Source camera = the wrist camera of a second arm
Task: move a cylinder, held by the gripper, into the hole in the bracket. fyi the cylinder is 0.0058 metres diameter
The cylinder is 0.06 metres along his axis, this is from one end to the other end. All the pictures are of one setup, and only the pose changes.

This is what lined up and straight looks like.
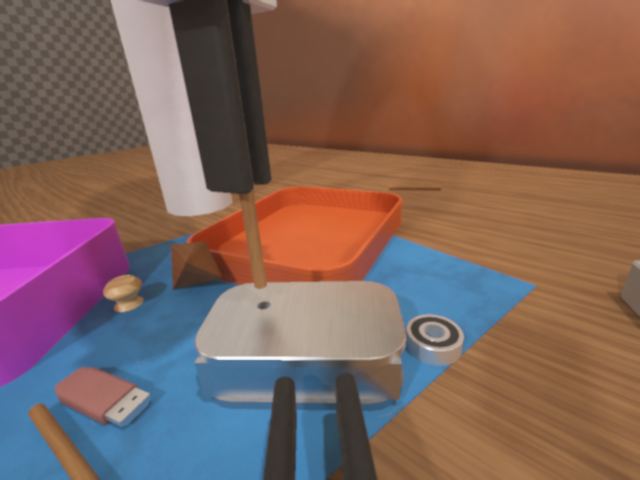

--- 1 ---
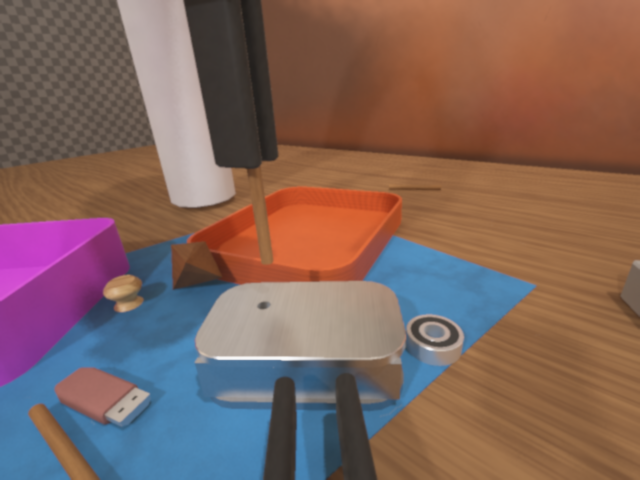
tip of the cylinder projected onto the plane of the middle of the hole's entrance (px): (272, 295)

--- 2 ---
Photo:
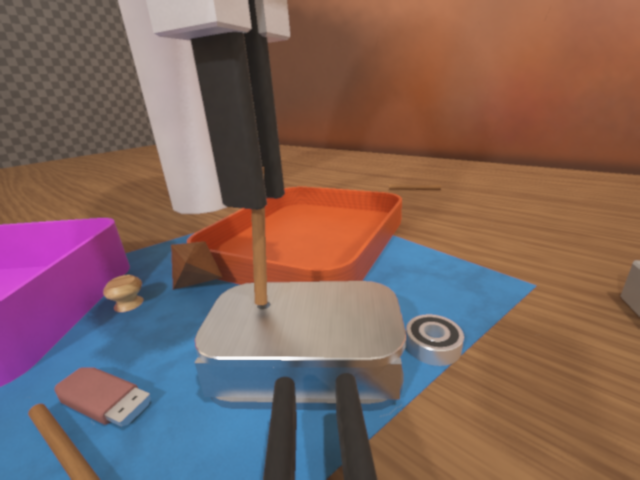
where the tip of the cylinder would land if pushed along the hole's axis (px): (261, 308)

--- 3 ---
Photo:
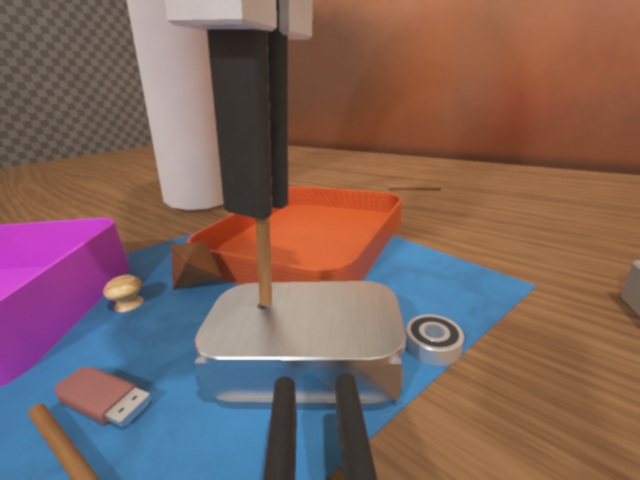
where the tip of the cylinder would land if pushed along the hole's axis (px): (266, 305)
